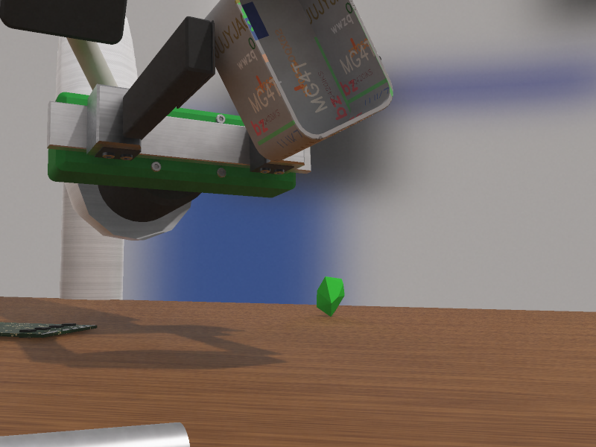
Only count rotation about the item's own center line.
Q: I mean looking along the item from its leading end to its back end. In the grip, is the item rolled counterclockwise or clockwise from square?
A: Counterclockwise
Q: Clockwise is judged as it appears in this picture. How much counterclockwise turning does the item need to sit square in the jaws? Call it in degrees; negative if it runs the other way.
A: -28
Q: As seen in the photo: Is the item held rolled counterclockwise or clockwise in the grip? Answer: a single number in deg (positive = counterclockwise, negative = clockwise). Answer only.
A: 28
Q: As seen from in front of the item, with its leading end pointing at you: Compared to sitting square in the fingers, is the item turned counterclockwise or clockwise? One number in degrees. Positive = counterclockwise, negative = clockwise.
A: 28
